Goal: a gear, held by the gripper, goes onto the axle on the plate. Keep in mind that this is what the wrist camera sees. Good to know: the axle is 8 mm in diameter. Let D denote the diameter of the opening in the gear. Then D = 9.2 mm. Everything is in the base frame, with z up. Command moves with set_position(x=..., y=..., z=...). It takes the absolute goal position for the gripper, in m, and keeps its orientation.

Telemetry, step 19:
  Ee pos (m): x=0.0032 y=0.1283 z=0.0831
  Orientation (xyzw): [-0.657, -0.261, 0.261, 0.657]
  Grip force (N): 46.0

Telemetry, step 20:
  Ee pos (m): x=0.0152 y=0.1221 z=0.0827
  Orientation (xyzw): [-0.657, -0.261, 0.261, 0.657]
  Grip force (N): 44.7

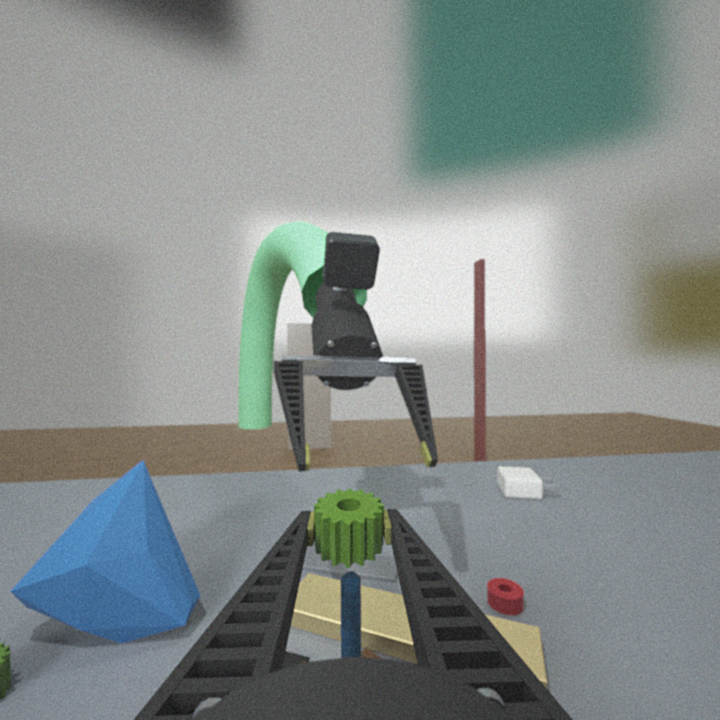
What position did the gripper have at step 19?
x=0.0032 y=0.1283 z=0.0831
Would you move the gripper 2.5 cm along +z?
set_position(x=0.0152, y=0.1221, z=0.1077)
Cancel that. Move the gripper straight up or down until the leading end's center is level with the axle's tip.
set_position(x=0.0152, y=0.1221, z=0.0708)
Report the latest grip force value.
44.7 N
